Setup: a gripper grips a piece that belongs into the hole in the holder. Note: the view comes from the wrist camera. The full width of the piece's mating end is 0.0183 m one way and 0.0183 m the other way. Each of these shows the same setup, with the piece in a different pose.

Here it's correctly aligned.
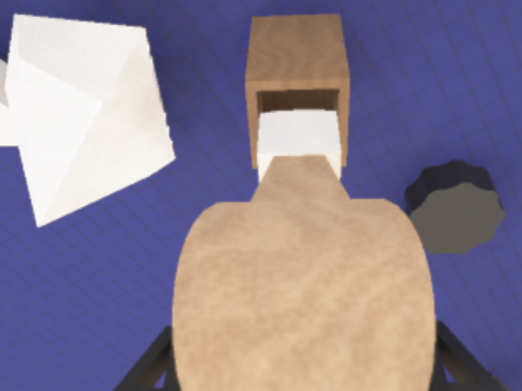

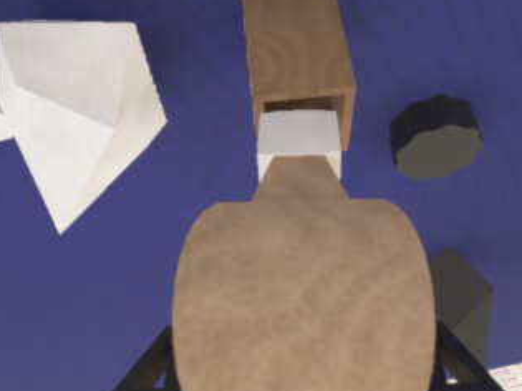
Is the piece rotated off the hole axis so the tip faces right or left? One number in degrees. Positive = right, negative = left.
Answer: 4
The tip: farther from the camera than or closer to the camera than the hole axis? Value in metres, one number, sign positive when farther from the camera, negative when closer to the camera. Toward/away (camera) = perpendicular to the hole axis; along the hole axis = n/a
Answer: -0.0037
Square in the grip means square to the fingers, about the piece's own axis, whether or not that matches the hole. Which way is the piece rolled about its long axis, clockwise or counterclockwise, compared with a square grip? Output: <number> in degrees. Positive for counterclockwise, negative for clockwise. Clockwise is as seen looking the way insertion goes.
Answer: 0

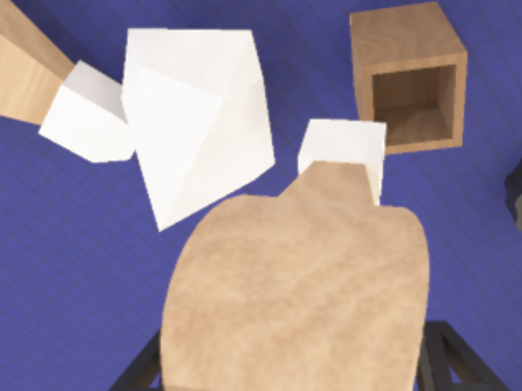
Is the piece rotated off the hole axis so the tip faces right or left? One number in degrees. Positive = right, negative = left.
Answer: 10
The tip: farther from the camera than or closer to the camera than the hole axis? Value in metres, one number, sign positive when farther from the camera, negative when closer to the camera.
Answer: 0.0010
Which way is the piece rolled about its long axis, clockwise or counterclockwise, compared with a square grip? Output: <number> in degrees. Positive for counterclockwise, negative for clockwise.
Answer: 0

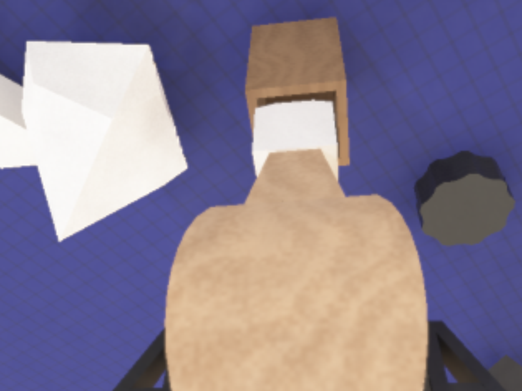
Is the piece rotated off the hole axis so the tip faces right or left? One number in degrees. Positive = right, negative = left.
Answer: 0
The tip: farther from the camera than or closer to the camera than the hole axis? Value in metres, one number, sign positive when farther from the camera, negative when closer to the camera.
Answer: -0.0060
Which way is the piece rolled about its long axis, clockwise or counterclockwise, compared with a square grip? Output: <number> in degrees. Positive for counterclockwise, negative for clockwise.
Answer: 3

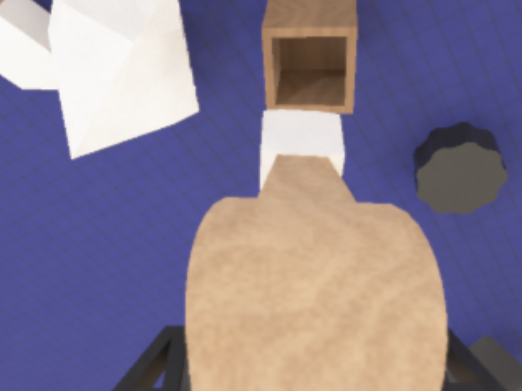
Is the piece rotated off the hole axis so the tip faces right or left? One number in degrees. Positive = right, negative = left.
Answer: -4
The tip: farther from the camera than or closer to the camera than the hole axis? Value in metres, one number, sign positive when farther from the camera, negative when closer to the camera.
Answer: 0.0037
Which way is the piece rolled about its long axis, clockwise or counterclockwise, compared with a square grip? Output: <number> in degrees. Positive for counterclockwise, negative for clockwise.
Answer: -5

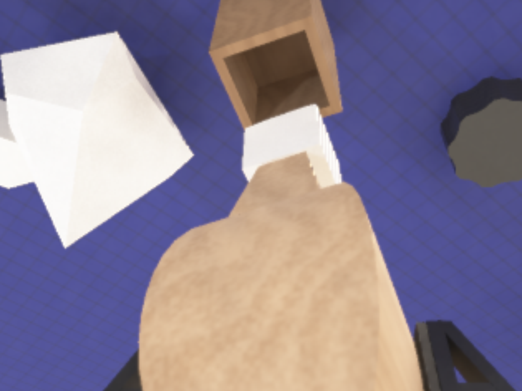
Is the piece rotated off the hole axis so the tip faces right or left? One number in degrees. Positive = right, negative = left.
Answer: -1
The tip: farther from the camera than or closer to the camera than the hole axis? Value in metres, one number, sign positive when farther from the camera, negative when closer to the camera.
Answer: 0.0124
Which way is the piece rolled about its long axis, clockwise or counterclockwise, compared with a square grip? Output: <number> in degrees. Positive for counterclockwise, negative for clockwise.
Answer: 19

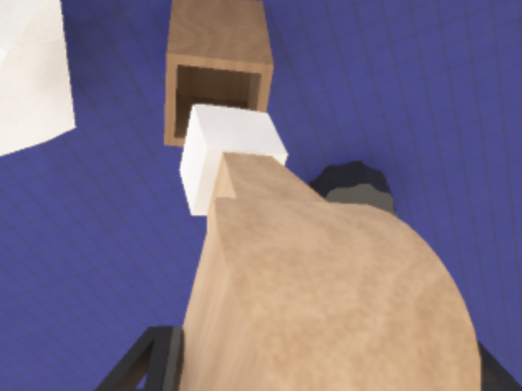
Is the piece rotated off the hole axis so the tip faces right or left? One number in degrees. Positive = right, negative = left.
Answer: -11
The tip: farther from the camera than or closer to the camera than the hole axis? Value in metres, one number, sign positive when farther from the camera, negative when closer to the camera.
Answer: 0.0020
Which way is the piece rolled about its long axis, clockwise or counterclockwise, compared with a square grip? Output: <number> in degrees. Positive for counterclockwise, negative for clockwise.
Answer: -19
